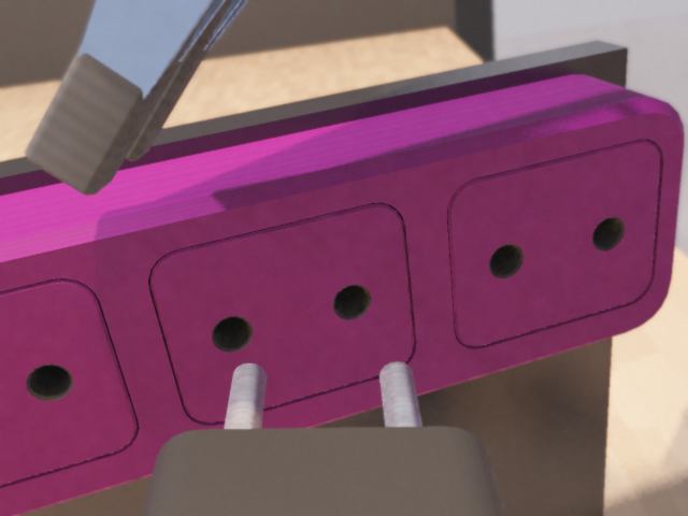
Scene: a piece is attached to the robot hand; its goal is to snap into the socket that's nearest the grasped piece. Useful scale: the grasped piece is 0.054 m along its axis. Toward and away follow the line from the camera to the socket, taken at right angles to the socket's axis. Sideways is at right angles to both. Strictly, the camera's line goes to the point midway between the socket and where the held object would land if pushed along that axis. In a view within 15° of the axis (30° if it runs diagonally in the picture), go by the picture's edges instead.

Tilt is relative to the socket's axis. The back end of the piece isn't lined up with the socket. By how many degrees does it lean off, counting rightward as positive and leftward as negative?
-15°
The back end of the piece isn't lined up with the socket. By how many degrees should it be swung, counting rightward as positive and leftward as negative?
+15°
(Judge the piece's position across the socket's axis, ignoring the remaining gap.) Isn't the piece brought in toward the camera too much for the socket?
Yes
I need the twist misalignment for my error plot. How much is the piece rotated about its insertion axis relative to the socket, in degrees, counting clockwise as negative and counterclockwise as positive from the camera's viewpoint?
-7°
